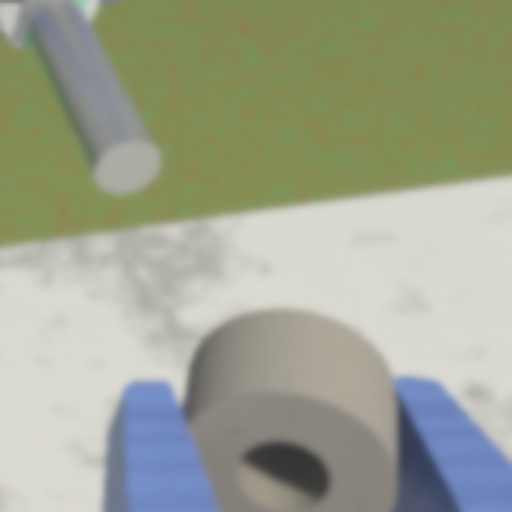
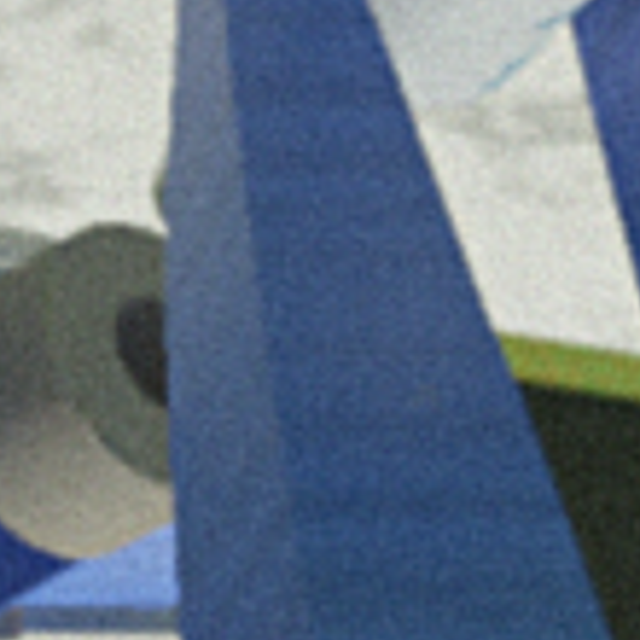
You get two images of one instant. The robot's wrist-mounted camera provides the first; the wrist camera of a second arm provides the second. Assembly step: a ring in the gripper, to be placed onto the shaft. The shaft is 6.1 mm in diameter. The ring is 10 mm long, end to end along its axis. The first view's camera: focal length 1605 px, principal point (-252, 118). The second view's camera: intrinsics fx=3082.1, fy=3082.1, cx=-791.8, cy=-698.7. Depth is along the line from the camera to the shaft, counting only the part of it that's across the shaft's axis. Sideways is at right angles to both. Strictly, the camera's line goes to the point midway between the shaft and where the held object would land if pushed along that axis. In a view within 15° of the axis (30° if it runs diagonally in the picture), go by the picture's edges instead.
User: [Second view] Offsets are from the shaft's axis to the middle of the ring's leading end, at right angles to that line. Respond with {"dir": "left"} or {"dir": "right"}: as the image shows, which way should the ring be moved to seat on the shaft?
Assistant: {"dir": "left"}

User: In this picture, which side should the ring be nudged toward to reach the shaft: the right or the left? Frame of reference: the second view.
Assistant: It should be nudged toward the left.

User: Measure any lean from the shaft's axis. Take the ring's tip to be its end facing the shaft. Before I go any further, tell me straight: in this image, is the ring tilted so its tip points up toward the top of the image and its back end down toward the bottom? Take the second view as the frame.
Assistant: Yes

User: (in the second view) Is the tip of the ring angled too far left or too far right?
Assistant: Too far right
